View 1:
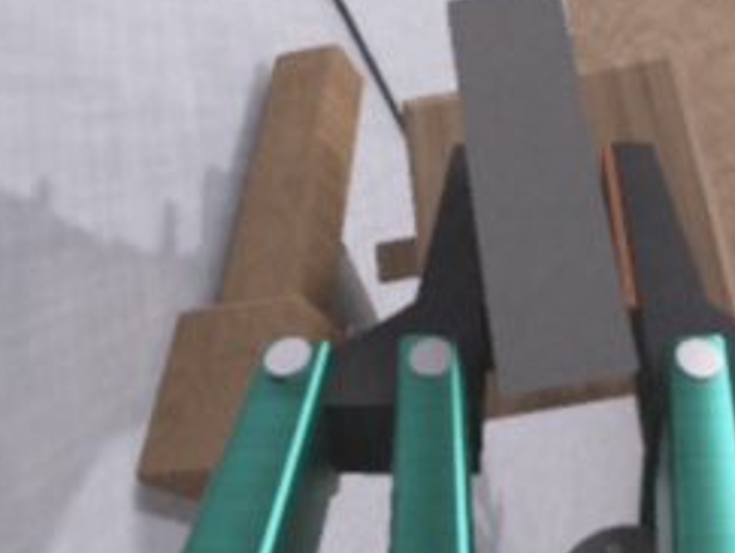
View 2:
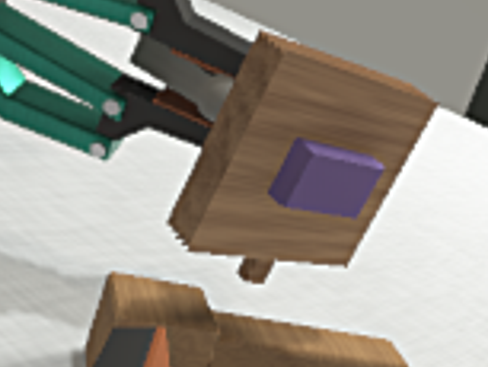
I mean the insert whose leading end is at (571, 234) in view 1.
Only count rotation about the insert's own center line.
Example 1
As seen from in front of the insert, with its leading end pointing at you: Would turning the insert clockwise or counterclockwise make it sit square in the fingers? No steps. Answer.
counterclockwise
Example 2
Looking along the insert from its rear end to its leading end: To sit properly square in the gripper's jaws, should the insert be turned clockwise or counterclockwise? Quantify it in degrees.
10° clockwise
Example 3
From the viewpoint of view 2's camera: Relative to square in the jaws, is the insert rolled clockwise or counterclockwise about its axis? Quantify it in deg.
10° clockwise
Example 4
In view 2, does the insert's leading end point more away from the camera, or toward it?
toward
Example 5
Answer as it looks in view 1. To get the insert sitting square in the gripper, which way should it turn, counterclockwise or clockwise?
clockwise
